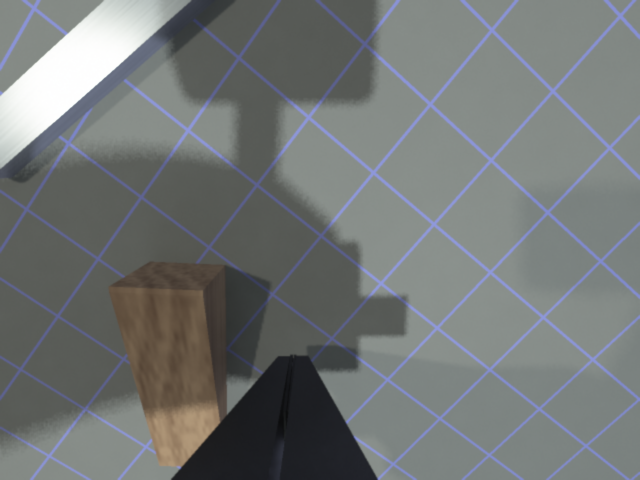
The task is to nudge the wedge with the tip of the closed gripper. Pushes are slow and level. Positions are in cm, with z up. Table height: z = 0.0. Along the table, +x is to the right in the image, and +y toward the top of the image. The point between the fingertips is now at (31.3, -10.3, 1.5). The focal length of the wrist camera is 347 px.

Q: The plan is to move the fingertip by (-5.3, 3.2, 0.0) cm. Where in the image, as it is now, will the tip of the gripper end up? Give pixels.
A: (153, 294)

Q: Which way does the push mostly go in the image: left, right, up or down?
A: left

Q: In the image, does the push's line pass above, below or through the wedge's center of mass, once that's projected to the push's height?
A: Above it

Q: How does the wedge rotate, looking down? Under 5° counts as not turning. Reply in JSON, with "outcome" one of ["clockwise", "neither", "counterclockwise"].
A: {"outcome": "counterclockwise"}

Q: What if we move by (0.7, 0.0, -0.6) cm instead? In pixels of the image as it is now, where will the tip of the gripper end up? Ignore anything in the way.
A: (311, 358)

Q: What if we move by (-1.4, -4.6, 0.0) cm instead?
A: (264, 460)

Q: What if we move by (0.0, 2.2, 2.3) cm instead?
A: (288, 345)
